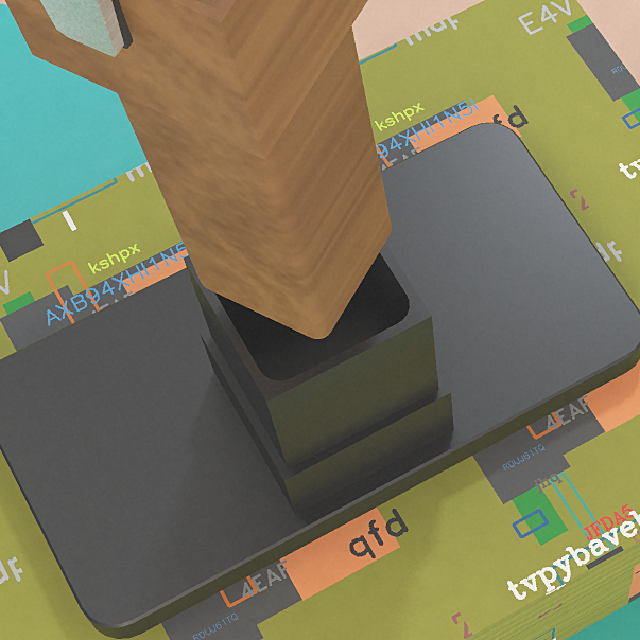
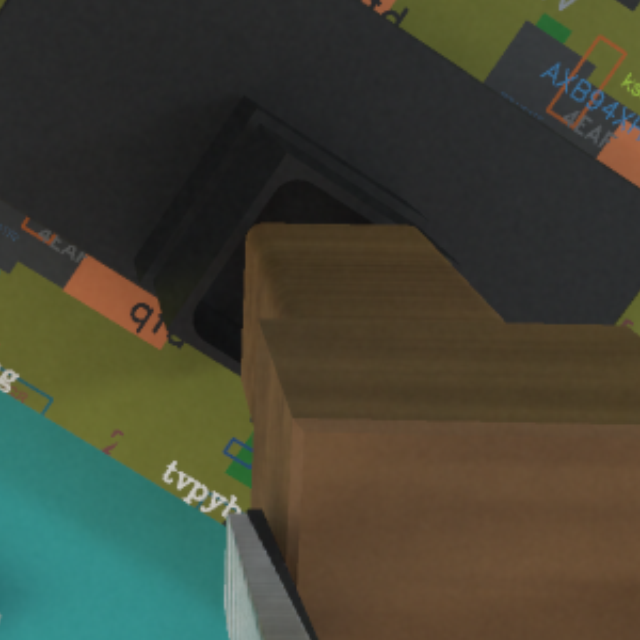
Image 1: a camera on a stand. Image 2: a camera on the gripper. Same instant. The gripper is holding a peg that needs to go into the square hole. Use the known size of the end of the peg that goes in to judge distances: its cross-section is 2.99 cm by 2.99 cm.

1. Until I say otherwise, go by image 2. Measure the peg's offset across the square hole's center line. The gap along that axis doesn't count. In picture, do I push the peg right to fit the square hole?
No

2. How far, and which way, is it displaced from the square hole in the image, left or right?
0.8 mm right

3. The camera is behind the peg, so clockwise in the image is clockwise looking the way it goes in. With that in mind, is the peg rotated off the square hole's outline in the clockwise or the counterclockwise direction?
It's rotated off in the counterclockwise direction.

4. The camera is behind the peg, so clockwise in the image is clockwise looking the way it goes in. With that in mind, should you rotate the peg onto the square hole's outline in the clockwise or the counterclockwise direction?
Rotate it in the clockwise direction.

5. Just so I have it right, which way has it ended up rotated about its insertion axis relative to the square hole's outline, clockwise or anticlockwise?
Anticlockwise

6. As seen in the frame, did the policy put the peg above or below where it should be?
Above

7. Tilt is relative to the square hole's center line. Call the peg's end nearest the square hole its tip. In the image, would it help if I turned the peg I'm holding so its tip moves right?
No
